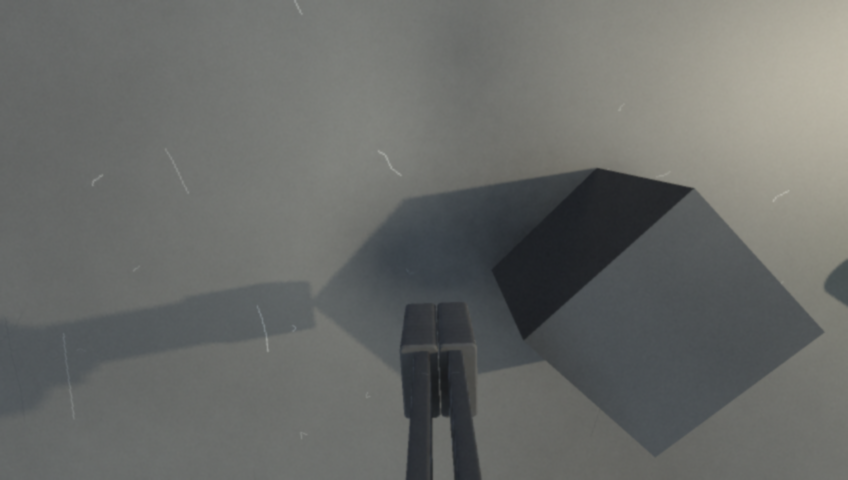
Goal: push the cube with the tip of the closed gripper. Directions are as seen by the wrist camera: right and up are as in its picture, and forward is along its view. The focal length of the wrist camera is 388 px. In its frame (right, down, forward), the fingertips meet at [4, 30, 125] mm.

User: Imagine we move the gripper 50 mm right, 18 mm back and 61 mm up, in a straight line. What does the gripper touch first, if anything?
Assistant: Nothing

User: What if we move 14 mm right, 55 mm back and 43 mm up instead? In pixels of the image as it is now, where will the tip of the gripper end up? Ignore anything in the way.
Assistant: [523, 167]

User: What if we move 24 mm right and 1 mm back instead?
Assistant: [511, 334]

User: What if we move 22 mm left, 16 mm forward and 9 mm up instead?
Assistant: [374, 299]

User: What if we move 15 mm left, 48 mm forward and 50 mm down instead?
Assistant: [399, 419]

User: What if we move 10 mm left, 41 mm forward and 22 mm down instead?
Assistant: [410, 362]

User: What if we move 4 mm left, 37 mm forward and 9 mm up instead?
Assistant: [425, 290]

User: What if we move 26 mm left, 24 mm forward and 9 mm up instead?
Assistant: [367, 295]
